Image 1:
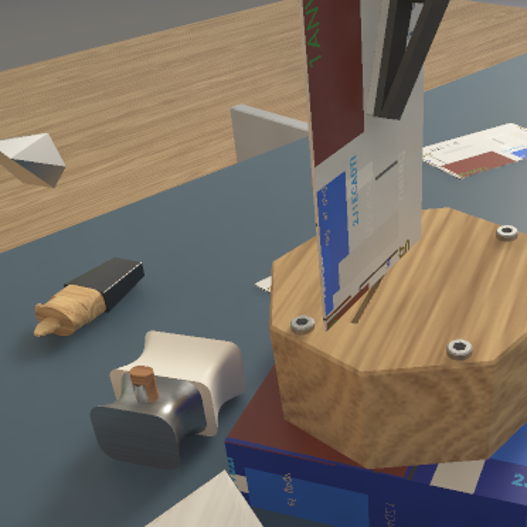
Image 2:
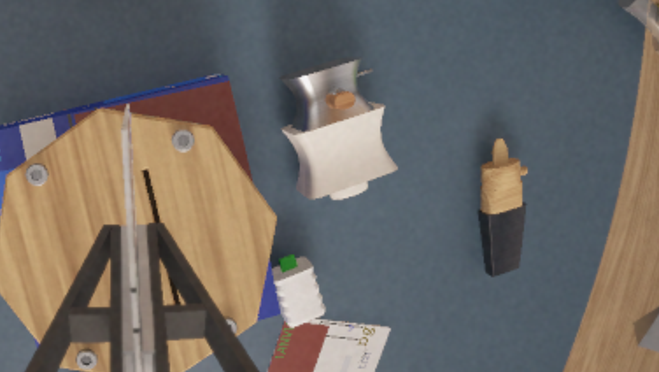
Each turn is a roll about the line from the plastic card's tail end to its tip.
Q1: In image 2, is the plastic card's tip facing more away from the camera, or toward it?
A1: Away
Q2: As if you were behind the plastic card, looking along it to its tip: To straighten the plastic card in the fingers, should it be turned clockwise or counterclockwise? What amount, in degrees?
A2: Clockwise, 2°
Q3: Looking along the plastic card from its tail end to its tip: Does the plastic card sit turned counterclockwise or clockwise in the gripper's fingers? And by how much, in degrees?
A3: Counterclockwise, 2°
